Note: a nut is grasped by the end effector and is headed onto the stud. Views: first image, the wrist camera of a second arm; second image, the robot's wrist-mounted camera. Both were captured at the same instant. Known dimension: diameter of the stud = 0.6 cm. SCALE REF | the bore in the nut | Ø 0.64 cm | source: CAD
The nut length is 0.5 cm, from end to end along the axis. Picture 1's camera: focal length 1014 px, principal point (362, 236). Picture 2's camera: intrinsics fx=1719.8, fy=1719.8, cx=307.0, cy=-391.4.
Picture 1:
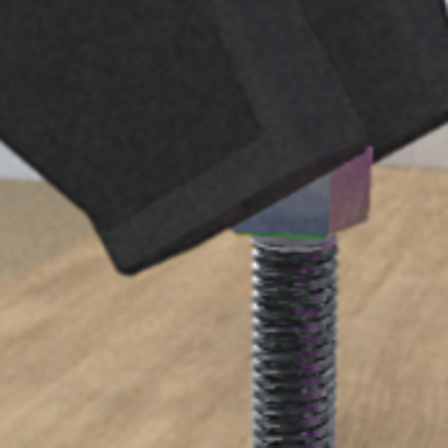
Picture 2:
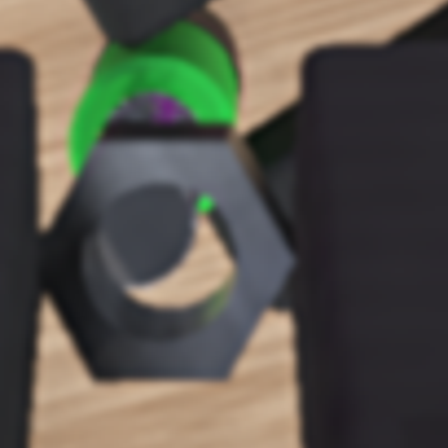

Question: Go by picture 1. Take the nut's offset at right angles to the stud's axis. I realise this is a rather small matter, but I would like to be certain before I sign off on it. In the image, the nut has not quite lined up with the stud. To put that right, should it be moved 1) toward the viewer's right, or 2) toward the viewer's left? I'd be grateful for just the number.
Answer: 1

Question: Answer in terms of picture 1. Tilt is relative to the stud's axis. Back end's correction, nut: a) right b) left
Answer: b

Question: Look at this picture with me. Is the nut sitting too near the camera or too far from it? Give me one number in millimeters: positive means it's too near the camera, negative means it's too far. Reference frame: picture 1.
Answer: +2 mm

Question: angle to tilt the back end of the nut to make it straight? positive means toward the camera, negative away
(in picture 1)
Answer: +1.9°
